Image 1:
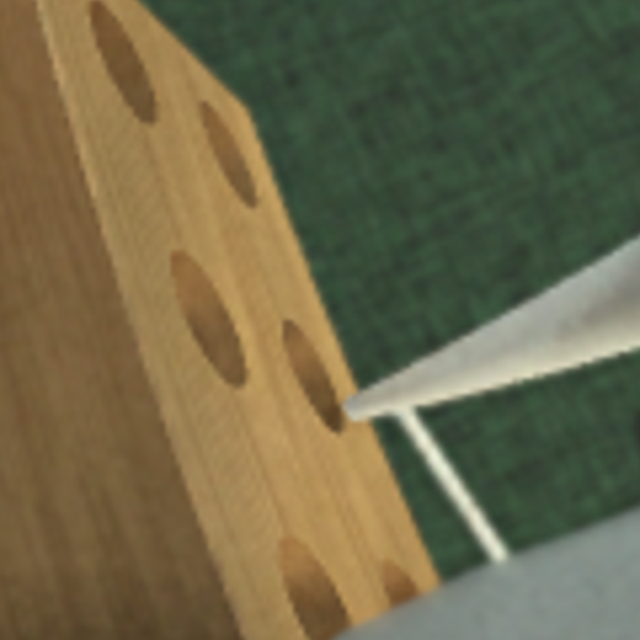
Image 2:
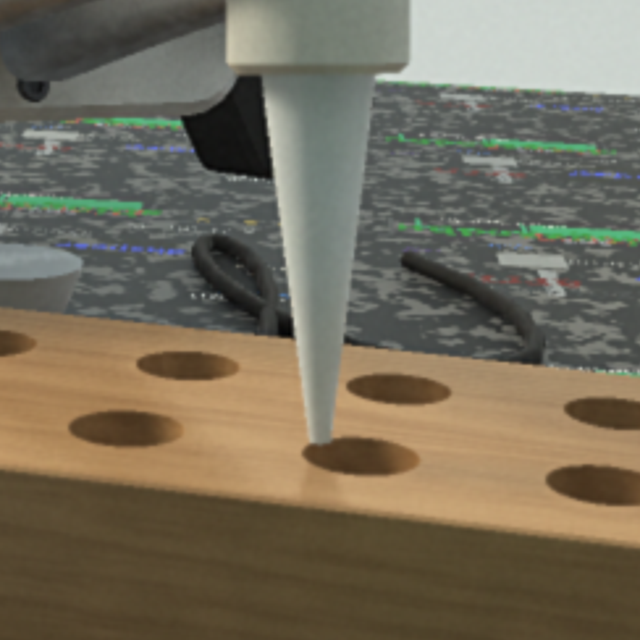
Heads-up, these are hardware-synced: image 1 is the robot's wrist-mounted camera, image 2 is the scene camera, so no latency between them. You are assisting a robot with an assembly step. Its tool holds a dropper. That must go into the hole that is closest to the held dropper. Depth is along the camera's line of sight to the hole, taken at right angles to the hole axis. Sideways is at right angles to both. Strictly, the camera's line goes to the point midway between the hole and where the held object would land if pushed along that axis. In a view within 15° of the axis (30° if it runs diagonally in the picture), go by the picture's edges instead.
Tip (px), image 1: [349, 410]
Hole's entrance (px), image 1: [313, 376]
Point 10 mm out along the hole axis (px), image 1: [403, 337]
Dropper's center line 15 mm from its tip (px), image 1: [487, 358]
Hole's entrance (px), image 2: [361, 456]
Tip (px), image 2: [320, 441]
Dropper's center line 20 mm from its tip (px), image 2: [319, 254]
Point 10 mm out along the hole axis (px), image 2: [367, 367]
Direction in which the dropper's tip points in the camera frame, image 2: [0.01, 0.94, 0.34]
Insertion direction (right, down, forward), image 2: [-0.05, 0.90, 0.44]
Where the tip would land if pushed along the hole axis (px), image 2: [319, 456]
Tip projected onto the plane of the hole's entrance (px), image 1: [334, 417]
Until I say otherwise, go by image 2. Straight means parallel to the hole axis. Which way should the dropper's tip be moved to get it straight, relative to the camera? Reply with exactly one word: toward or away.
away
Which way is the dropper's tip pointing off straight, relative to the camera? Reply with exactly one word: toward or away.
toward
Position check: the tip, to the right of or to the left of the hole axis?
Left
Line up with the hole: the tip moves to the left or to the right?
Right
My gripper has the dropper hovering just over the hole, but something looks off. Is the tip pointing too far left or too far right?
Too far right.
